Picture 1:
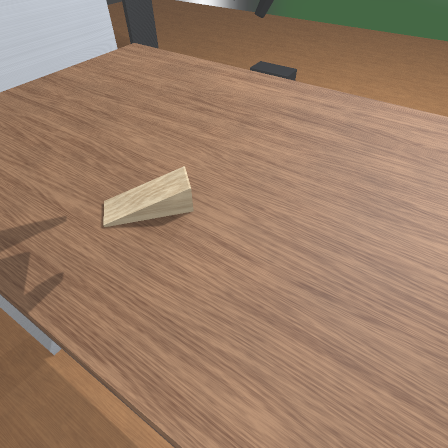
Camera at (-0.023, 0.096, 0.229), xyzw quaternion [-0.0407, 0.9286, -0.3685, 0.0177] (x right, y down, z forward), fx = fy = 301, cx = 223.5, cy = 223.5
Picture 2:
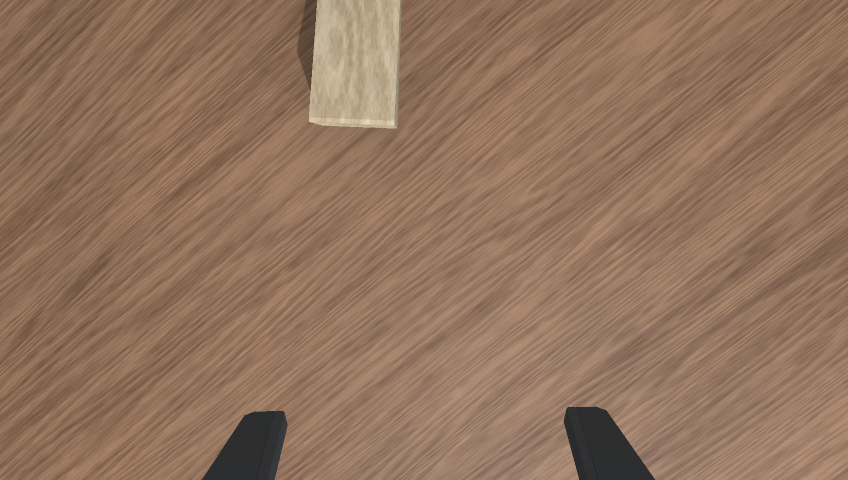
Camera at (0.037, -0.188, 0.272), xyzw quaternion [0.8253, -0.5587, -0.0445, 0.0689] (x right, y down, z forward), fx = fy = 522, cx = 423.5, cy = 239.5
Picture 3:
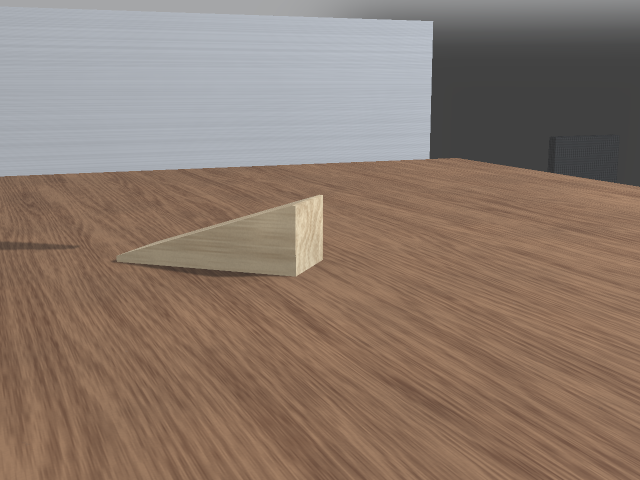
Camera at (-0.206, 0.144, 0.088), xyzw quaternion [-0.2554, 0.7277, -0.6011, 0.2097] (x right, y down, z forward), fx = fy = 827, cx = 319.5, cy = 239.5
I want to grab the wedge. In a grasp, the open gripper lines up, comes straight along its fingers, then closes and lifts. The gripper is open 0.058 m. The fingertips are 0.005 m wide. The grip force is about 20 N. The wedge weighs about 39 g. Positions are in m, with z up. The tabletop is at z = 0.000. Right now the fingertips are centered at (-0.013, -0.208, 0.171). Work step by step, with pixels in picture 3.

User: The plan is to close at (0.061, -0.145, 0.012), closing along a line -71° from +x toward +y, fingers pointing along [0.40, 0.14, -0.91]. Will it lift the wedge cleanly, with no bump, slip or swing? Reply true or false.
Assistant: Open fingertips: (236, 251) and (283, 229)
Their height above the table: 0.012 m
Way in: clear.
The fingers overlap it by 0.019 m from their tips.
Width at the pads: 0.038 m
Once gripped, the pads press on it head-on.
Weight: about 39 g
Center of mass: (244, 240)
The pads can hold that.
Answer: true
